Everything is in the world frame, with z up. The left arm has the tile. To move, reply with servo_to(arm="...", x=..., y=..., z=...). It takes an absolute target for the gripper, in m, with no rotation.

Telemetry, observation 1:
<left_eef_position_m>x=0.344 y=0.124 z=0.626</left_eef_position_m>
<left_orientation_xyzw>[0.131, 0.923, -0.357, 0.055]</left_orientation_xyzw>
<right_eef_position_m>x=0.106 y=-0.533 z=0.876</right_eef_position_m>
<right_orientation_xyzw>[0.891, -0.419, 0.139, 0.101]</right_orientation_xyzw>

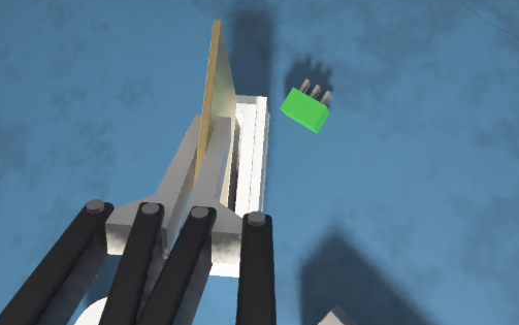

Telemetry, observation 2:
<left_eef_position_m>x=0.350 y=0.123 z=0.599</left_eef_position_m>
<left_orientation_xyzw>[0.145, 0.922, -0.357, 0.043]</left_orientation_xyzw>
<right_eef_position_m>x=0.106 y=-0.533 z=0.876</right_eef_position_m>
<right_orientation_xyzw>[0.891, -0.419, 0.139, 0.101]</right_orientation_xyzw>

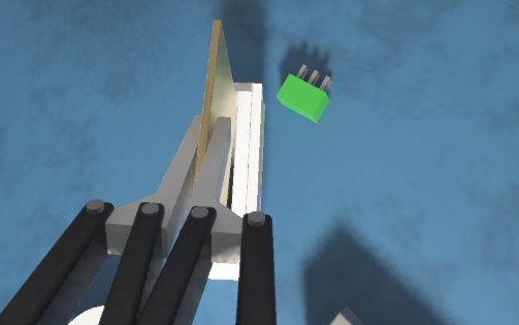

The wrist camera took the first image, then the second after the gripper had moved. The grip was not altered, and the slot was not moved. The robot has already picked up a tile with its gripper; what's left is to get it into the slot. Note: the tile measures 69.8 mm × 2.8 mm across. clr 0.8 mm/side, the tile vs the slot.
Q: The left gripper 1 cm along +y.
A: servo_to(arm="left", x=0.350, y=0.133, z=0.599)

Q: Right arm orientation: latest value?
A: [0.891, -0.419, 0.139, 0.101]
